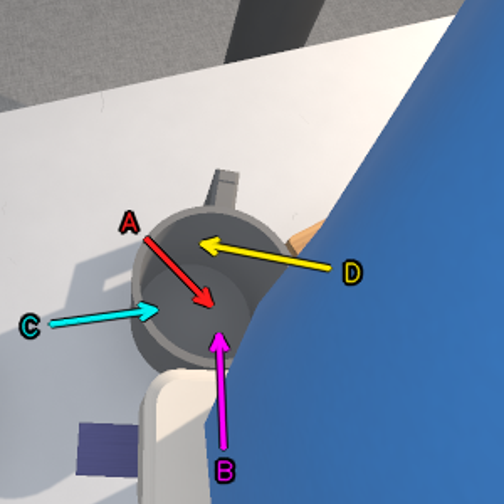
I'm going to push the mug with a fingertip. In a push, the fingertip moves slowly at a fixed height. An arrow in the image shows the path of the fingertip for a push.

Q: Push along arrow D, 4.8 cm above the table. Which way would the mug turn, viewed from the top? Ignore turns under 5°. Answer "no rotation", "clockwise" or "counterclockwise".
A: counterclockwise

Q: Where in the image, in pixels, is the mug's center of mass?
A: (202, 294)
